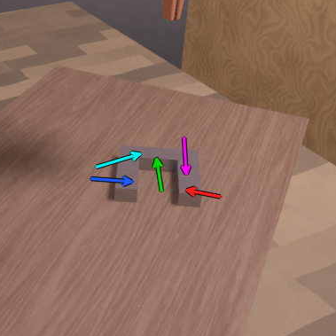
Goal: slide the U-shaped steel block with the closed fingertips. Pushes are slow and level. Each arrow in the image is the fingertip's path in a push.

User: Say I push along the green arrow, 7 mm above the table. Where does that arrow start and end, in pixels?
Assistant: From (161, 190) to (156, 159)

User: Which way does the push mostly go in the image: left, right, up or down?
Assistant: up

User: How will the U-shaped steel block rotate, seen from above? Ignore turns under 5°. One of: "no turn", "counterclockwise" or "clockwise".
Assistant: no turn
